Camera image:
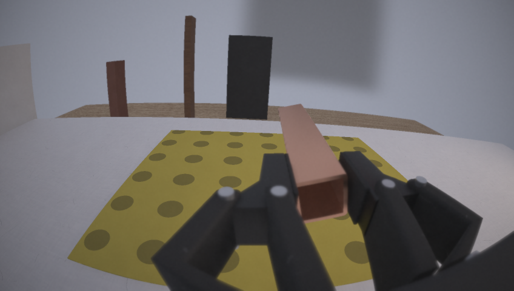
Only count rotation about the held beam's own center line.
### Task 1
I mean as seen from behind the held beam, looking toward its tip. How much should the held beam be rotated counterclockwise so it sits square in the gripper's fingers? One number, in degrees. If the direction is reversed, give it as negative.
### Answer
-11
